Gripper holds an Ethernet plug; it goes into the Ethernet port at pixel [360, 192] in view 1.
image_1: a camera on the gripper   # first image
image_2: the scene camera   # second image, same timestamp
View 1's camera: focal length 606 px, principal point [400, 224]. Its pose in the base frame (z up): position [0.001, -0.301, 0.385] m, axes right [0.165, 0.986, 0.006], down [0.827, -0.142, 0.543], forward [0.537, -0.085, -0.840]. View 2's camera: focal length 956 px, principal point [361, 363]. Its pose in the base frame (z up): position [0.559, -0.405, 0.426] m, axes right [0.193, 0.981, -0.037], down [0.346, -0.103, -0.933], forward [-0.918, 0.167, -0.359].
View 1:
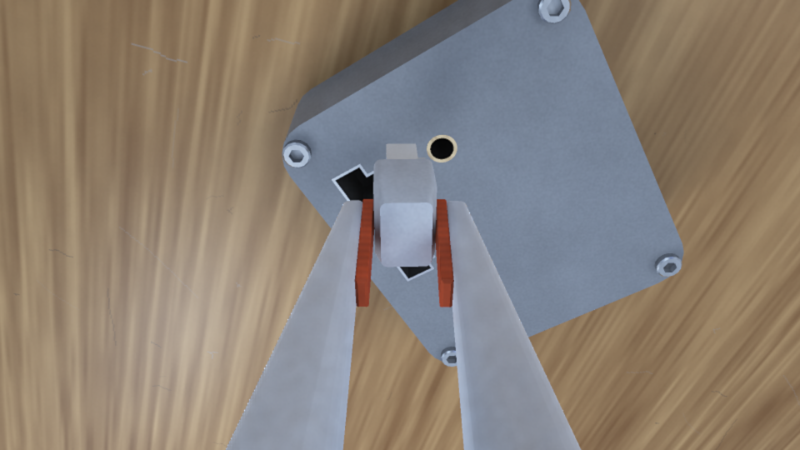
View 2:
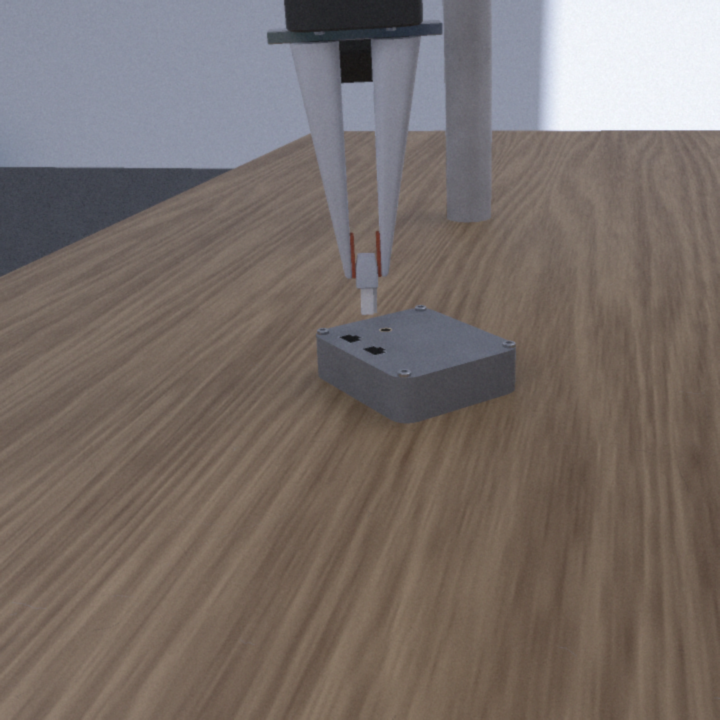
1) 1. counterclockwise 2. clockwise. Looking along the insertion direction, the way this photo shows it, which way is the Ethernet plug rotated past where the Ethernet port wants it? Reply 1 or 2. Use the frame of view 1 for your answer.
2
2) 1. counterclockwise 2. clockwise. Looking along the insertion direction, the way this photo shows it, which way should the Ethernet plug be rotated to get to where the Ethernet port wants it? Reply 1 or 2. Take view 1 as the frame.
1
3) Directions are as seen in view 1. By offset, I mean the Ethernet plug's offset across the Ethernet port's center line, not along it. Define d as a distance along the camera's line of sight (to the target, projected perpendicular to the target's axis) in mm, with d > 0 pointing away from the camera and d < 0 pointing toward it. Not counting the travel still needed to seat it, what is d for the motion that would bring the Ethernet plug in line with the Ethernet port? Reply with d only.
13.0
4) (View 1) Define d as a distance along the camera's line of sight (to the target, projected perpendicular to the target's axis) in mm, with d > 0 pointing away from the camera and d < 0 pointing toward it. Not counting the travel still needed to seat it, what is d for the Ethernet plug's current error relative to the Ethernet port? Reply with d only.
-13.0
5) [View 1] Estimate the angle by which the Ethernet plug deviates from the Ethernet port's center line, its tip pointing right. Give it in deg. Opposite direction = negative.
-1
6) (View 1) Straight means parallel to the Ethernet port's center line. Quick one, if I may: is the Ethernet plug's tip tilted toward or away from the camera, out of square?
Away
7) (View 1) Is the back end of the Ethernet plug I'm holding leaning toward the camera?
Yes.
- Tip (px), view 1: [401, 167]
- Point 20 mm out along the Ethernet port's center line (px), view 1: [356, 236]
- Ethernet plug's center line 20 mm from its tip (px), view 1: [404, 206]
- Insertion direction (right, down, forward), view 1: [-0.01, -0.54, 0.84]
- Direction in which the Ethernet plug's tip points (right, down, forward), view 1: [-0.03, -0.47, 0.88]
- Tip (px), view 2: [367, 312]
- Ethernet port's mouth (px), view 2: [350, 338]
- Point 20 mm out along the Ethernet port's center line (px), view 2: [348, 303]
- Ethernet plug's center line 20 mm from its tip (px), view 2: [366, 276]
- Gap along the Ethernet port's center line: 10.6 mm
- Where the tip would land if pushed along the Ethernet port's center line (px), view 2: [367, 330]
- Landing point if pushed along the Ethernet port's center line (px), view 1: [400, 147]
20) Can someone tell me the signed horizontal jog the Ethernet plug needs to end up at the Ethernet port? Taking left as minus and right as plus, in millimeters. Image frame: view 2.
-10.0 mm
